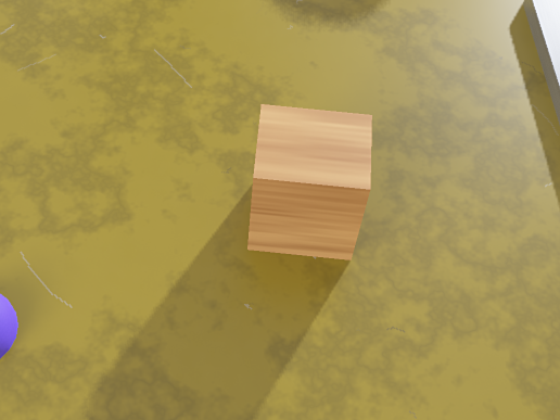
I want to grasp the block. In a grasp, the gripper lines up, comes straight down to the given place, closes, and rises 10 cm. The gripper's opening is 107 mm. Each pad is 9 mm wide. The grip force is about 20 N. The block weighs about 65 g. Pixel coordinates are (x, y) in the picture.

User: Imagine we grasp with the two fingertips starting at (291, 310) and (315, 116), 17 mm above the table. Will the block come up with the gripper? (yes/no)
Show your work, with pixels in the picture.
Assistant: Way in: clear.
The fingers overlap it by 41 mm from their tips.
Width at the pads: 39 mm
Once gripped, the pads press on it head-on.
Weight: about 65 g
Center of mass: (307, 184), 2 mm horizontally from the middle of where it's gripped
The pads can hold that.
Answer: yes
